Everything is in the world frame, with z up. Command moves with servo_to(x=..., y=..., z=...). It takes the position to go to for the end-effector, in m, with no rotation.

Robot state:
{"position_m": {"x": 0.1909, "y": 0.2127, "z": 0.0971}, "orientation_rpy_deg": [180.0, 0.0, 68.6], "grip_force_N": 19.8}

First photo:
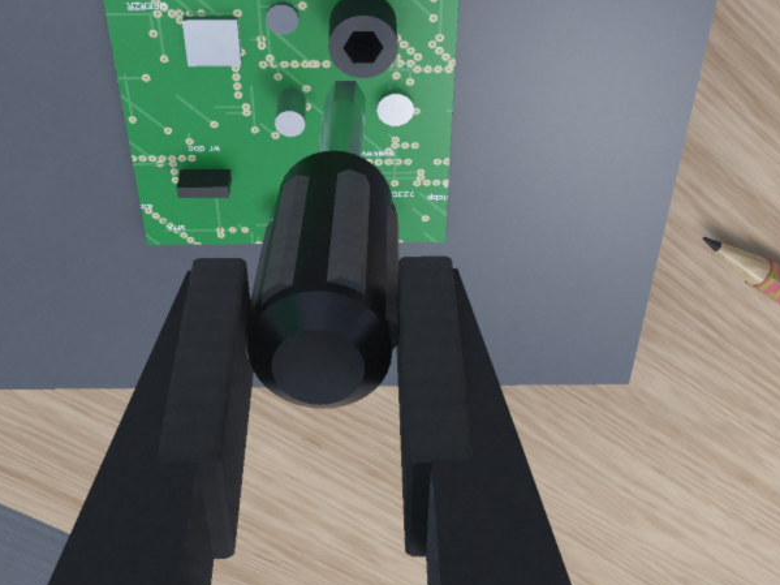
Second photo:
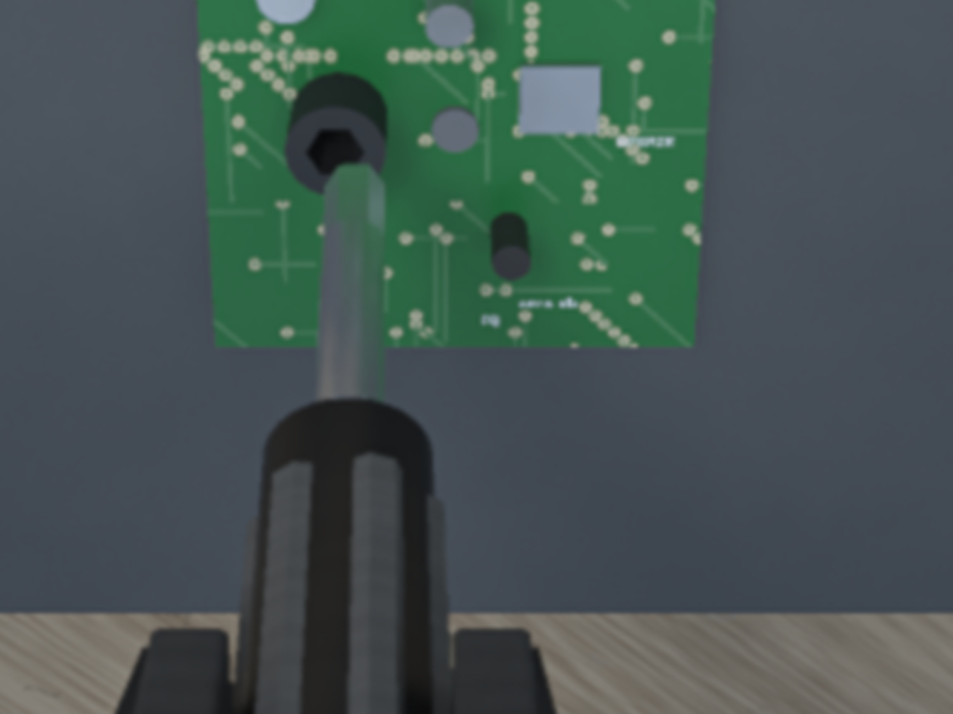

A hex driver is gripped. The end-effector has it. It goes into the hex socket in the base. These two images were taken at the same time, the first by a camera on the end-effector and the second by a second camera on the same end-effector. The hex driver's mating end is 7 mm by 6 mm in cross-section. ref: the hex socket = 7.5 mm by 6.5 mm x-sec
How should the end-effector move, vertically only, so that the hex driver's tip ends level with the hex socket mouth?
servo_to(x=0.1909, y=0.2127, z=0.0851)
